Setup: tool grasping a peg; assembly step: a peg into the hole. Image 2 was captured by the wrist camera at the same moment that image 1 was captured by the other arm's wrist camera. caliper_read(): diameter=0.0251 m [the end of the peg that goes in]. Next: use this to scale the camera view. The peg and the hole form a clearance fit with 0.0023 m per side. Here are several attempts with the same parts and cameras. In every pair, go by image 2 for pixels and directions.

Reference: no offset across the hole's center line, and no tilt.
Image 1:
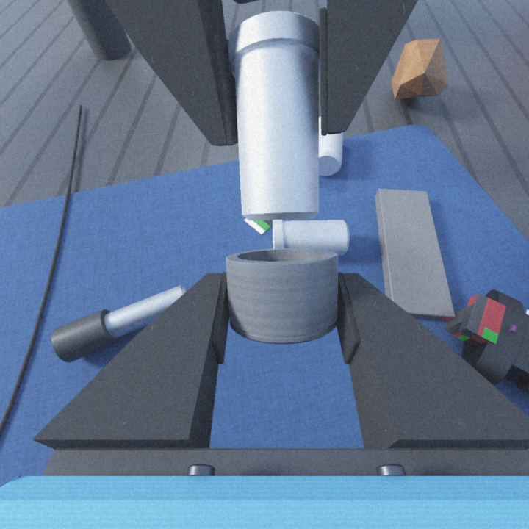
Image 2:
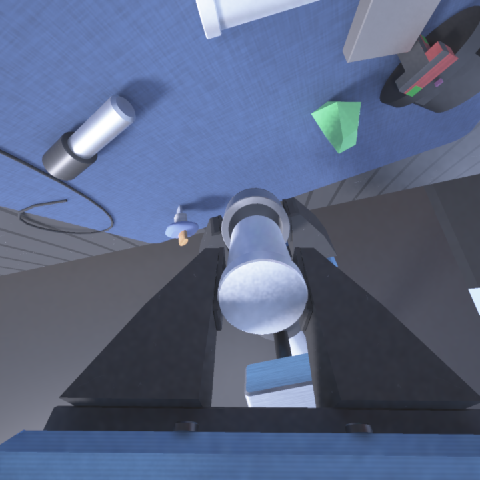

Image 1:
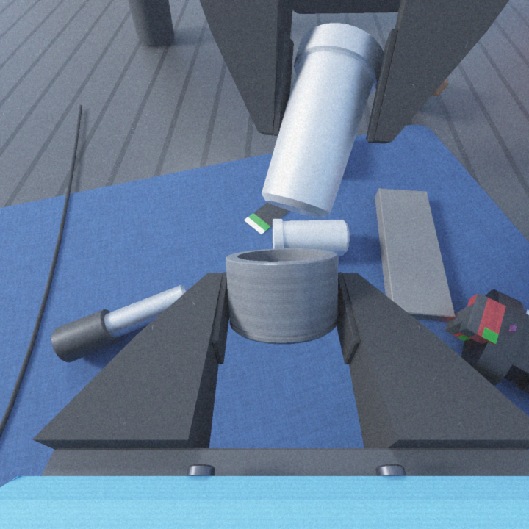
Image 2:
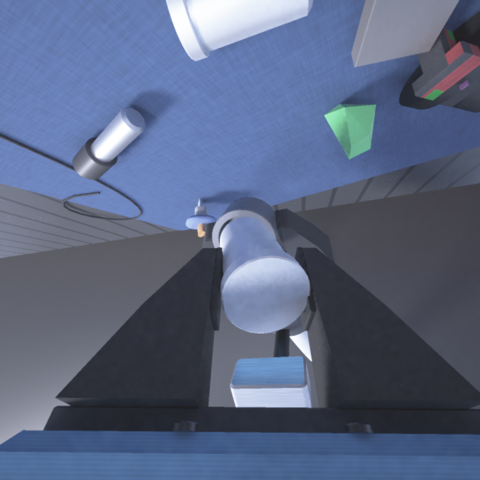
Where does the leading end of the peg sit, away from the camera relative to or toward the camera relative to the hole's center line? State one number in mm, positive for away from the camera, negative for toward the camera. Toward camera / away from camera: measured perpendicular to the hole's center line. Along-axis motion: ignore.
-8.7
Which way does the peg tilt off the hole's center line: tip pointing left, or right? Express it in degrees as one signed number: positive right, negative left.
-15
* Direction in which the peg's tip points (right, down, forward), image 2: [-0.13, -0.36, 0.92]

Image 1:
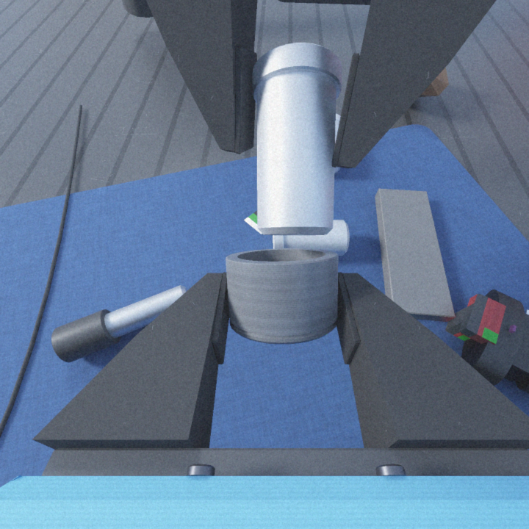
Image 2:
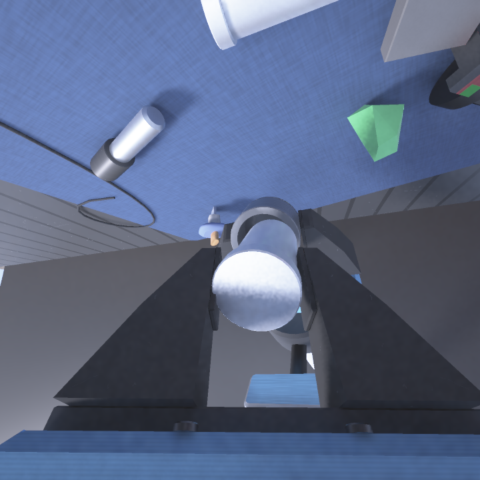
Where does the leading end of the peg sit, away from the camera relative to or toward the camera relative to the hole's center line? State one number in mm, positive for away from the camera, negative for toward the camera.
-2.9
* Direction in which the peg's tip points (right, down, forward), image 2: [0.21, -0.30, 0.93]
